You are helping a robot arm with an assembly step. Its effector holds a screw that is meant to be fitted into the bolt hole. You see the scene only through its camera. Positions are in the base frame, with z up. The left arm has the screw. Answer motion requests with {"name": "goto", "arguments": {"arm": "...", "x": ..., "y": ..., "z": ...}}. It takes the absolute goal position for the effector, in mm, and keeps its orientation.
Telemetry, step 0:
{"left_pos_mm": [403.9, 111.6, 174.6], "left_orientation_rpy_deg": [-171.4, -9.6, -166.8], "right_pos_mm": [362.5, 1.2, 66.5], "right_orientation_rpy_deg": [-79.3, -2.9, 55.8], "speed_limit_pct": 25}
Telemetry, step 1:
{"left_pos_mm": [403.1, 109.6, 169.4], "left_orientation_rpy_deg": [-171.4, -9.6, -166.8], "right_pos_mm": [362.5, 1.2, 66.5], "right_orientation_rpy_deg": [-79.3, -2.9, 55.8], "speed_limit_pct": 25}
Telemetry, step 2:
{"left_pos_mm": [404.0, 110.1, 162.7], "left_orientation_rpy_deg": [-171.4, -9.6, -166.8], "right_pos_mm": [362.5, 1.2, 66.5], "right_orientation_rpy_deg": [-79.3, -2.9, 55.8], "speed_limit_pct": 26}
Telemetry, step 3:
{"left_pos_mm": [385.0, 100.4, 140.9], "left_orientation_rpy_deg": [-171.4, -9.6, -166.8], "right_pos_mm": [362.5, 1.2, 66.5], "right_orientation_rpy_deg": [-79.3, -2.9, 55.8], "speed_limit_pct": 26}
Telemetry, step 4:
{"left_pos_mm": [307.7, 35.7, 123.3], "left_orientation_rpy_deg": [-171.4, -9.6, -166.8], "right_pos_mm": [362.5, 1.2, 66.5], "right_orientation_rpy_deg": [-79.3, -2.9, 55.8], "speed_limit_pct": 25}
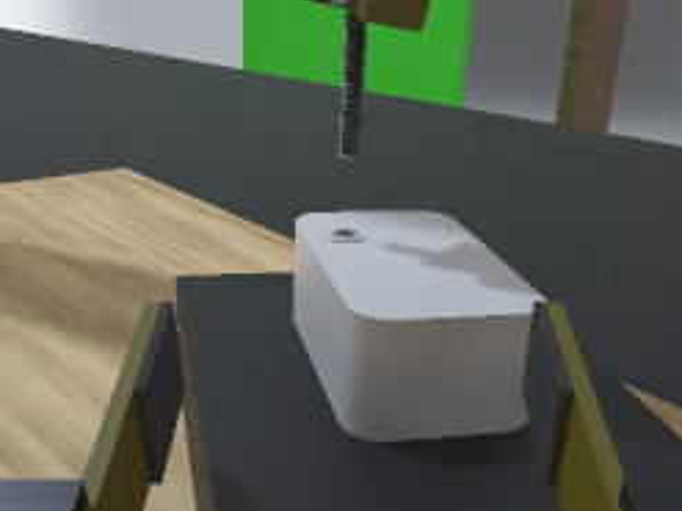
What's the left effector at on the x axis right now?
307.7 mm
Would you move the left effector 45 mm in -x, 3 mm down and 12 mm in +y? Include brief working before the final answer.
Now at [307.7, 35.7, 123.3]
Move by [-45.0, 12.0, -3.0]
x: 307.7 - 45.0 = 262.7
y: 35.7 + 12.0 = 47.7
z: 123.3 - 3.0 = 120.3
Final answer: {"name": "goto", "arguments": {"arm": "left", "x": 262.7, "y": 47.7, "z": 120.3}}
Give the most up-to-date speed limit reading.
25%
